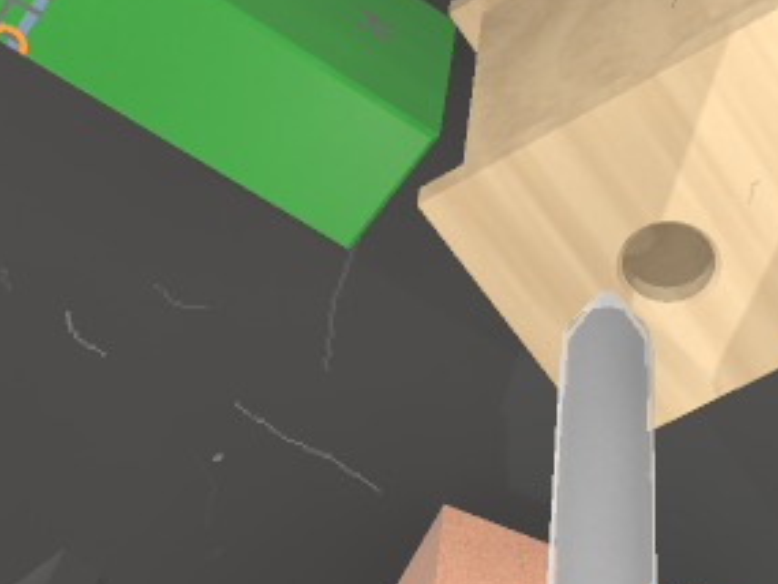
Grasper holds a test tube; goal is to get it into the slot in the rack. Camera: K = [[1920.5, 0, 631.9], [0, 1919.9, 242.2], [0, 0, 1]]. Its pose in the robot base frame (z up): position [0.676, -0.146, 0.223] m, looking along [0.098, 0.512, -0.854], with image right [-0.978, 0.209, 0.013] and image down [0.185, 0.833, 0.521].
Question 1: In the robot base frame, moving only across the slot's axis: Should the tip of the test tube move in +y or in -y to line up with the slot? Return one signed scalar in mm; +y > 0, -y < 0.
-1
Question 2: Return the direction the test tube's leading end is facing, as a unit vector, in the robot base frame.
[-0.02, -0.01, -1.00]
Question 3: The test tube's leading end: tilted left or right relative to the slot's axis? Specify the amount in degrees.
right, 1°
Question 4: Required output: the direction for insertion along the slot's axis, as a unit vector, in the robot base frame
[0.00, 0.00, -1.00]
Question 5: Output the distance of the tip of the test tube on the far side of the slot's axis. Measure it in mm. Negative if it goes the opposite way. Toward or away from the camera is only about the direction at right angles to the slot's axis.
2
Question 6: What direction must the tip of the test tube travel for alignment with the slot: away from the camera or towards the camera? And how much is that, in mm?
towards, 2 mm
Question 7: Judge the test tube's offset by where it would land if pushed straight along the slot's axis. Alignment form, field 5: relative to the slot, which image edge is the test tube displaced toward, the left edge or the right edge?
Left edge
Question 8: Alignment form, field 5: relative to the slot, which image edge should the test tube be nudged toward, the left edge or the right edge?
Right edge
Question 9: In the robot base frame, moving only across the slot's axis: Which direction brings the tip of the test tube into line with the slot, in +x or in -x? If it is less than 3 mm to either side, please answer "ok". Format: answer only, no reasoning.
-x
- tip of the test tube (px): [607, 299]
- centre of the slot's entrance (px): [668, 266]
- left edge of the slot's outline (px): [622, 267]
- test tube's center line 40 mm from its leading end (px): [602, 569]
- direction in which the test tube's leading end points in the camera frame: [0.00, -0.53, 0.85]
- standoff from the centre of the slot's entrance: 3 mm
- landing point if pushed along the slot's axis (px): [607, 284]
